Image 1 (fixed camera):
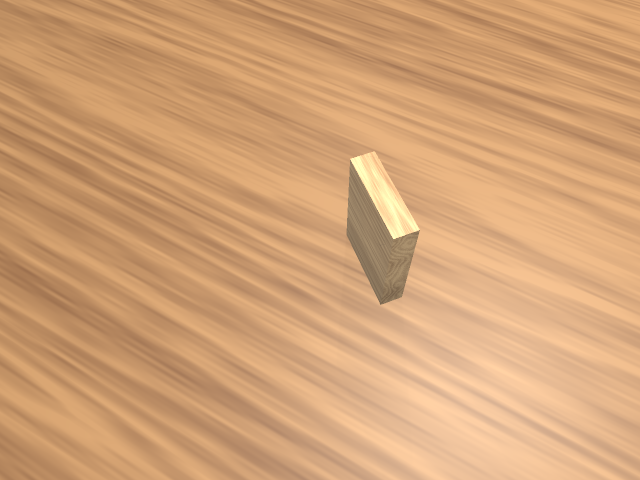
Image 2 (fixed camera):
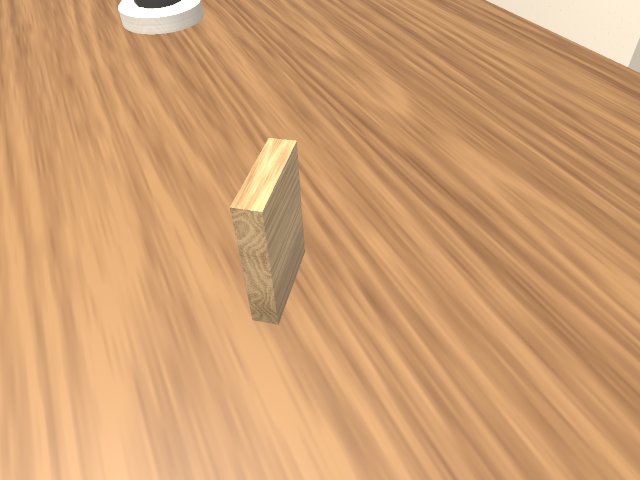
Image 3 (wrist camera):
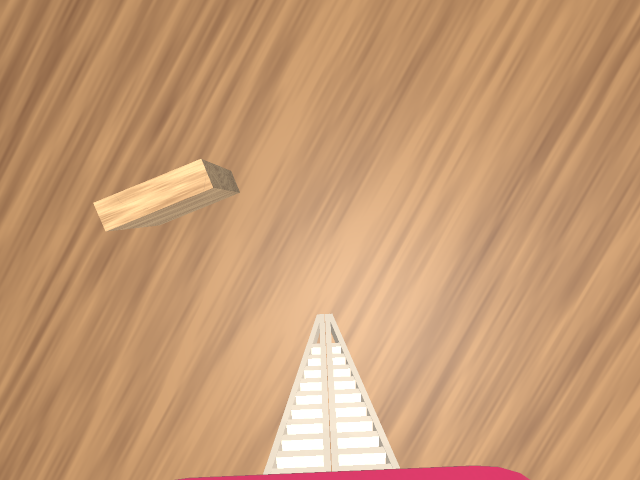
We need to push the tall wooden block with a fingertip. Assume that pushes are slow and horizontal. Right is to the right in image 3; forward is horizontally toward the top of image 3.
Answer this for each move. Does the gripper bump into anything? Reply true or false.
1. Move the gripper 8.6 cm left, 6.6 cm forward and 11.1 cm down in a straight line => true
